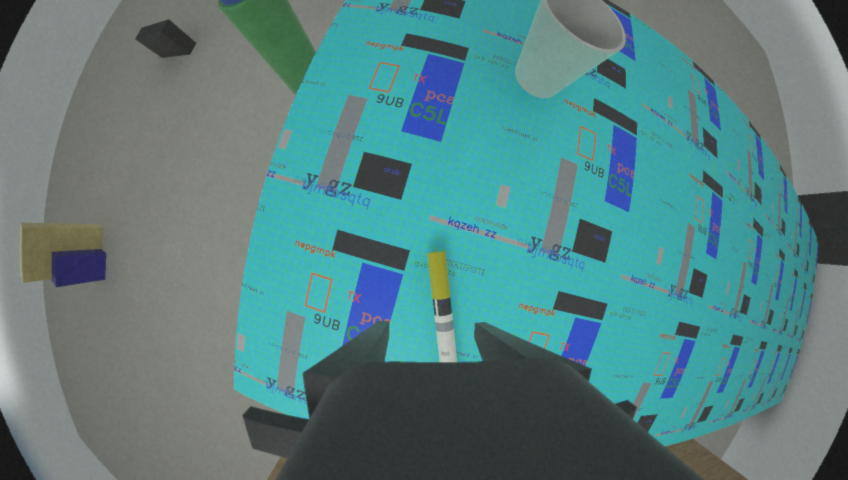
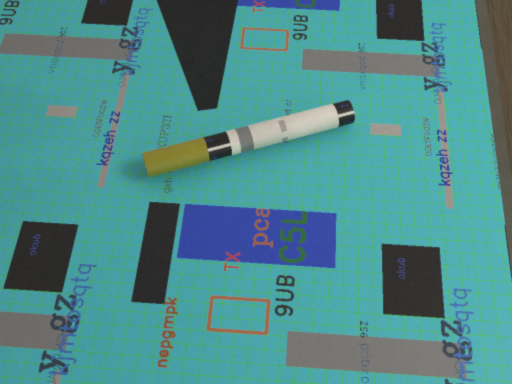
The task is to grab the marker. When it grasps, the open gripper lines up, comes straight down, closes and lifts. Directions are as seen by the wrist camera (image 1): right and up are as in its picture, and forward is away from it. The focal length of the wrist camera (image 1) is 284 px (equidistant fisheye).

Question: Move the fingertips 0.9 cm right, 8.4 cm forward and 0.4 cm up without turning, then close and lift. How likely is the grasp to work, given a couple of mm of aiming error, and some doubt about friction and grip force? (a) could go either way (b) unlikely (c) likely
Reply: a

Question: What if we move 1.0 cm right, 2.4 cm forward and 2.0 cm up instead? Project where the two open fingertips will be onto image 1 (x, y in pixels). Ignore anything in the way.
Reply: [408, 288] and [483, 289]

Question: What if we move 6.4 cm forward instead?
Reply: [399, 303] and [460, 304]

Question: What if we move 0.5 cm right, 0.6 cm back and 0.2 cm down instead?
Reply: [397, 335] and [485, 336]

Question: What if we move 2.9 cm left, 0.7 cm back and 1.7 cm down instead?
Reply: [339, 356] and [424, 361]

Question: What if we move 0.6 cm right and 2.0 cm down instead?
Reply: [401, 360] and [483, 359]

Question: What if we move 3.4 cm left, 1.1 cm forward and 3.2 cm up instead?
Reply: [336, 271] and [416, 274]

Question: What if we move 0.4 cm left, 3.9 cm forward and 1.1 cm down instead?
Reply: [391, 327] and [459, 328]
